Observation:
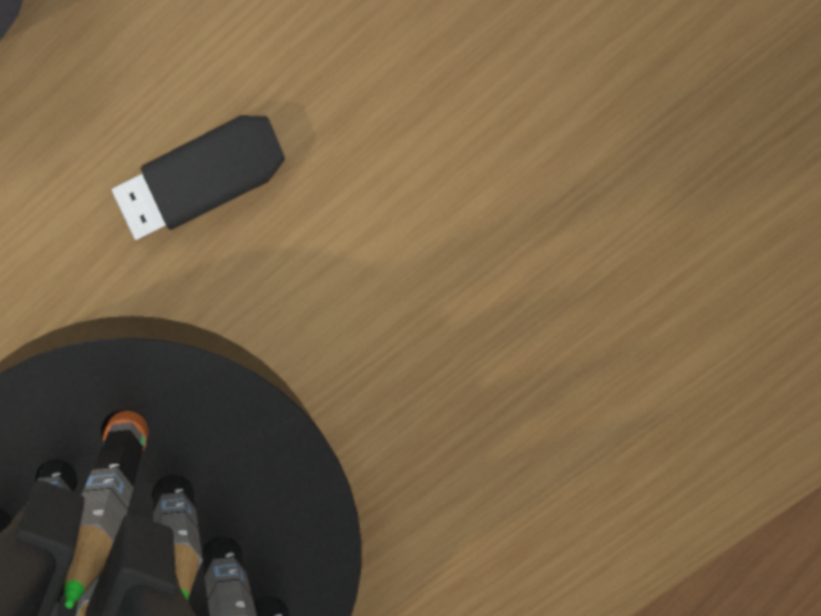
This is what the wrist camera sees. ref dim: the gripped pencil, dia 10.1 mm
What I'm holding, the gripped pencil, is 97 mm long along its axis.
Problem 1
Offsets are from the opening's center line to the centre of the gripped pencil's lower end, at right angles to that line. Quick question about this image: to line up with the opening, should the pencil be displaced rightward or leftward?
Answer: It should be displaced leftward.
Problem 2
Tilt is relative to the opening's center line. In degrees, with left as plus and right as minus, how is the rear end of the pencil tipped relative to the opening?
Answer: +4°
